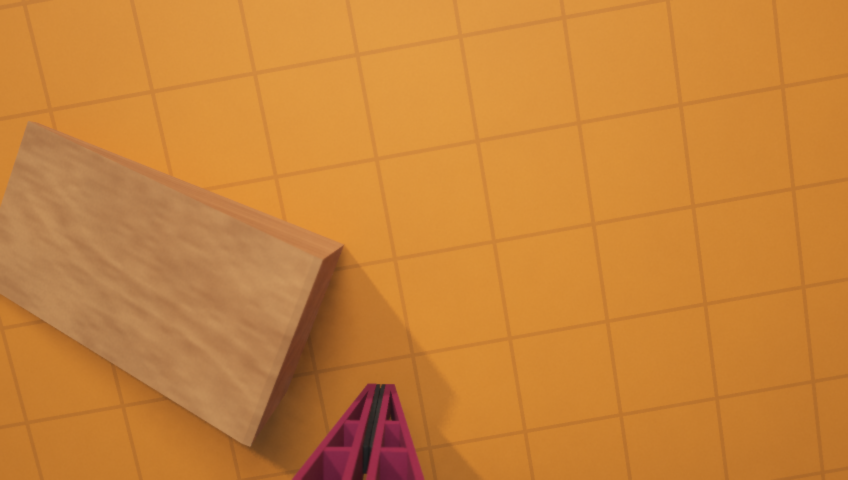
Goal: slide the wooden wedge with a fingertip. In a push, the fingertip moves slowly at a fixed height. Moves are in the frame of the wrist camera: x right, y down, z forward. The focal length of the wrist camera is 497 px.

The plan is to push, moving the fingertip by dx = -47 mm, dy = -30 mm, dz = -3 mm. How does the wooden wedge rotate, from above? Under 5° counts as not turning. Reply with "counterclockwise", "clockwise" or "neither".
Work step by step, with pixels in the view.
The push goes from (381, 394) to (209, 289).
In the view, it goes mostly left.
The center of mass is at (189, 284). Projected to the push's height, it's at (200, 279).
The push's line passes through the center of mass.
Pushing left, through the center of mass, slides it with almost no turn.
Answer: neither

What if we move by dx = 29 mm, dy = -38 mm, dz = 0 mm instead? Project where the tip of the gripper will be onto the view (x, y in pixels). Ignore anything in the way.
(482, 262)
